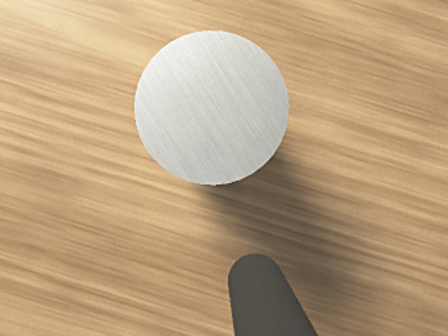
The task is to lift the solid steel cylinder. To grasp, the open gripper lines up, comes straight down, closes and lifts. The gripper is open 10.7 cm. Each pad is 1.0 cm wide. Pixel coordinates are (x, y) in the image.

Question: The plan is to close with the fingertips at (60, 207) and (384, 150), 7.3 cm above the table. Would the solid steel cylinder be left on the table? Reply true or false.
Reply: true
